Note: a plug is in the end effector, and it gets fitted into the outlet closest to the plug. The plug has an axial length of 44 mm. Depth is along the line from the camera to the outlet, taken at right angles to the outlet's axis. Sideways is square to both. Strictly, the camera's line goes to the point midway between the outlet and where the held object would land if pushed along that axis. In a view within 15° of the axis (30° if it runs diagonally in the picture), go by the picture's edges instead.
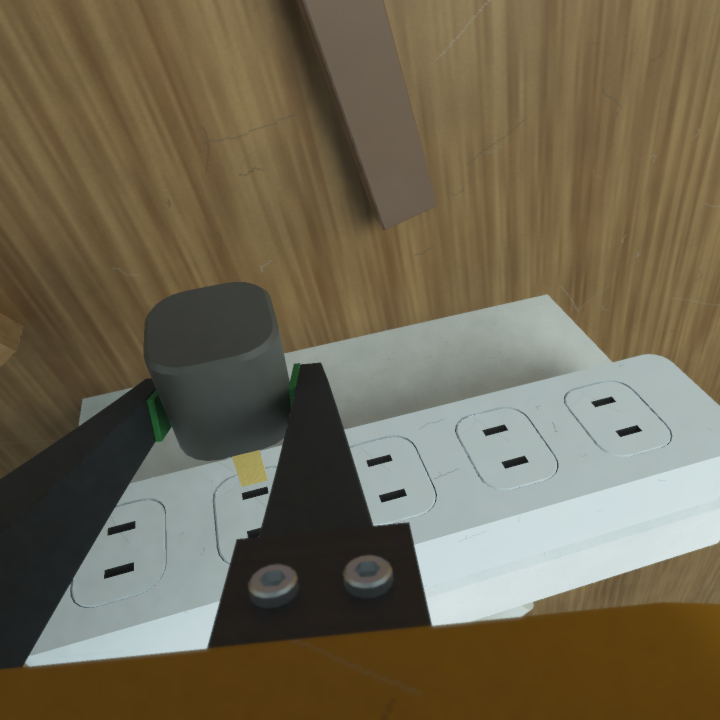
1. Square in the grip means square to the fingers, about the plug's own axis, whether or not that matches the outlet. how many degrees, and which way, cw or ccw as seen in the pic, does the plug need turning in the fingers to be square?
11° cw

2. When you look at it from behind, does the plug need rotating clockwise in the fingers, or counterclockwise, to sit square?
clockwise

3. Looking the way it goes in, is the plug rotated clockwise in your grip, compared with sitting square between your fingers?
No

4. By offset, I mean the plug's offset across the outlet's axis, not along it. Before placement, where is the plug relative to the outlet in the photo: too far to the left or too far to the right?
It's too far to the right.

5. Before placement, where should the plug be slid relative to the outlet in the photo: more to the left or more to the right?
It should be slid more to the left.

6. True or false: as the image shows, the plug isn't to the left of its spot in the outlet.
True
